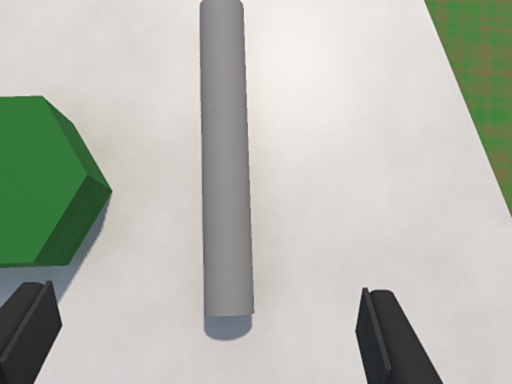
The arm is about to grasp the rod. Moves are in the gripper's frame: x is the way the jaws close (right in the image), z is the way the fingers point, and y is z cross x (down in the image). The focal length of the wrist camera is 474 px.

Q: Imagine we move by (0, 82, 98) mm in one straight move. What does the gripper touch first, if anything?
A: The table
